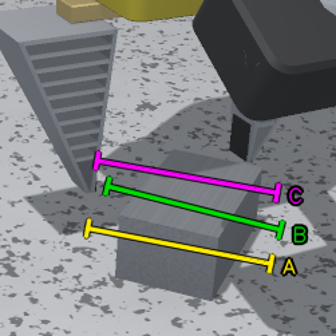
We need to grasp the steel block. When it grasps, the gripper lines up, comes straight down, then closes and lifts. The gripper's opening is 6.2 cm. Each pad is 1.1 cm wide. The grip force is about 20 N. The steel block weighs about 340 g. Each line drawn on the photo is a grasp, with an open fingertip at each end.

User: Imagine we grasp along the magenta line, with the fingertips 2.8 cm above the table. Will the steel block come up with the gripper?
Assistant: No
